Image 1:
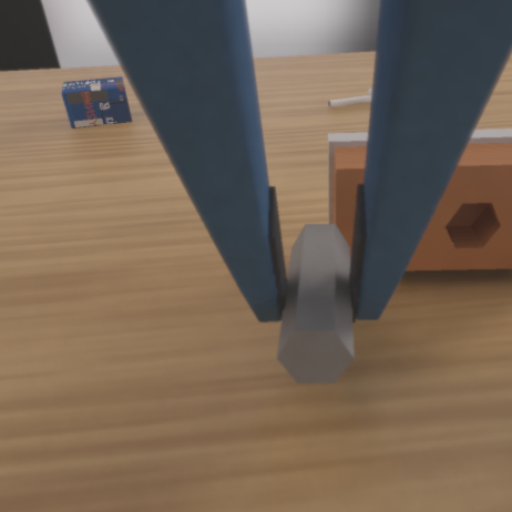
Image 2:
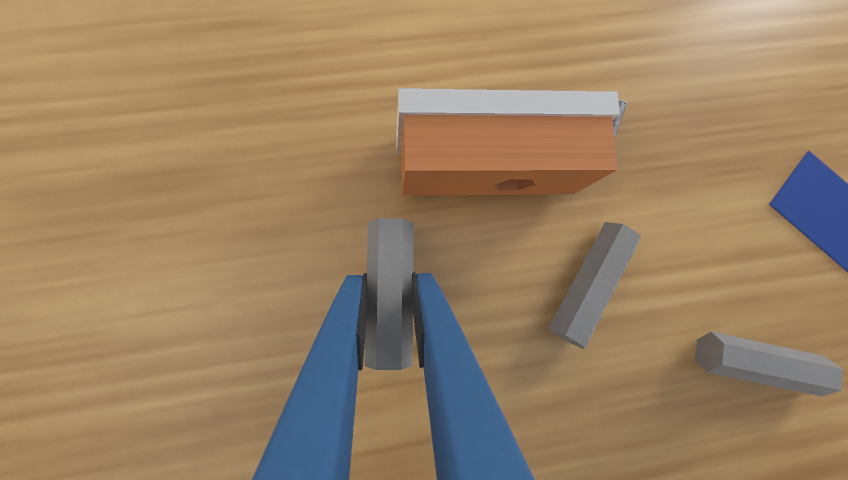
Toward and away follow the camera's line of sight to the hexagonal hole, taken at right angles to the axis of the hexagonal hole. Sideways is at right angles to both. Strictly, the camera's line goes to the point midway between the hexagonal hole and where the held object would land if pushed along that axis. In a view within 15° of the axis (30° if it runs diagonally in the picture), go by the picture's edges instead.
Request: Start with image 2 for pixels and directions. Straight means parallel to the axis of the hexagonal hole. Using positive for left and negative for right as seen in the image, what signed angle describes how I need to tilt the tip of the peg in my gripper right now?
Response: 2°
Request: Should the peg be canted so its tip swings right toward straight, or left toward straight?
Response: Left
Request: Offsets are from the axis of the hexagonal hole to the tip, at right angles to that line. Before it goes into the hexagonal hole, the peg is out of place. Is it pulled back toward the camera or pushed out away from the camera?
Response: Pulled back
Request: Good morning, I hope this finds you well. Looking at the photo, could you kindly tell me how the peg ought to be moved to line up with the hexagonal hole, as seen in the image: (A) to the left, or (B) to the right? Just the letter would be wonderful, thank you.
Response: B
